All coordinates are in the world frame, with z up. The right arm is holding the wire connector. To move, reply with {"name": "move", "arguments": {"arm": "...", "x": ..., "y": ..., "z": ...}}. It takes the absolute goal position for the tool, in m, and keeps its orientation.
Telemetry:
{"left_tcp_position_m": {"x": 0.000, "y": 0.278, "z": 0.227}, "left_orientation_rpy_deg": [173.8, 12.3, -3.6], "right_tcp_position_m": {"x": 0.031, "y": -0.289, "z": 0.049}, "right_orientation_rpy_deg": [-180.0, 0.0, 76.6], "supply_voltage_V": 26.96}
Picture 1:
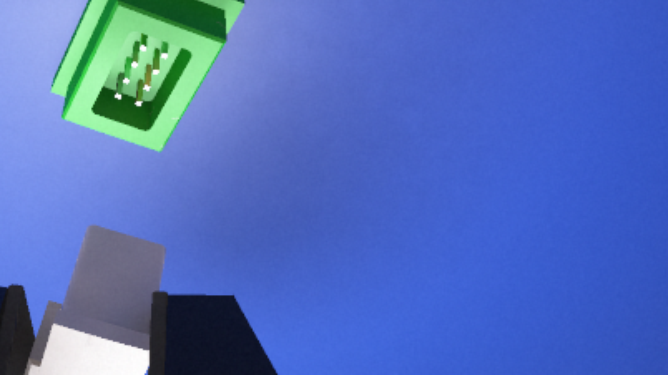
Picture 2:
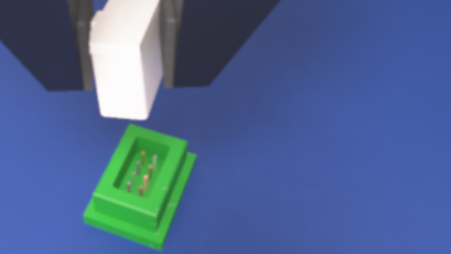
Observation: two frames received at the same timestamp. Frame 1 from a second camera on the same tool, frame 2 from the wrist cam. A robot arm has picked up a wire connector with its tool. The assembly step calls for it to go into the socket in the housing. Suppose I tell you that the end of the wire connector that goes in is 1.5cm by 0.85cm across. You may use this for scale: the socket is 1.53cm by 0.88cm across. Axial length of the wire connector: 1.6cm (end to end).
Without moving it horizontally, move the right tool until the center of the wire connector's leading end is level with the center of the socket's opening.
{"name": "move", "arguments": {"arm": "right", "x": 0.031, "y": -0.289, "z": 0.019}}
